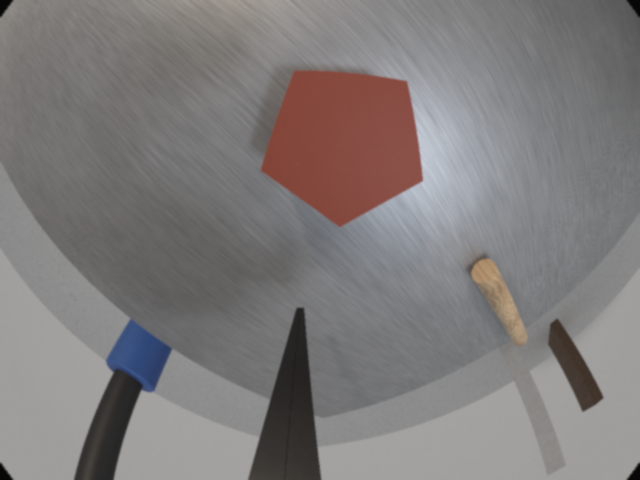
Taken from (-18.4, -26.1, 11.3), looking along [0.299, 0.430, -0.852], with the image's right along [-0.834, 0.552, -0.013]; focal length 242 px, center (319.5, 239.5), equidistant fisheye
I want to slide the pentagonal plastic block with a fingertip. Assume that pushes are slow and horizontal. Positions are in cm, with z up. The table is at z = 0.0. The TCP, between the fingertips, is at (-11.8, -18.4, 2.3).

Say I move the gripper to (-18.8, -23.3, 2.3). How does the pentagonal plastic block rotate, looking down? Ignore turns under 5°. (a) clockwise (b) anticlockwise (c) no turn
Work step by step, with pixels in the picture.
The push goes from (300, 309) to (373, 162).
In the picture, it goes mostly up.
The center of mass is at (343, 141).
The push's line passes right of the center of mass.
Pushing up, right of the center of mass, turns it counterclockwise.
Answer: b

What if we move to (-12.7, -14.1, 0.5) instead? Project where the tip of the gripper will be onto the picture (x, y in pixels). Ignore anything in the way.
(349, 319)
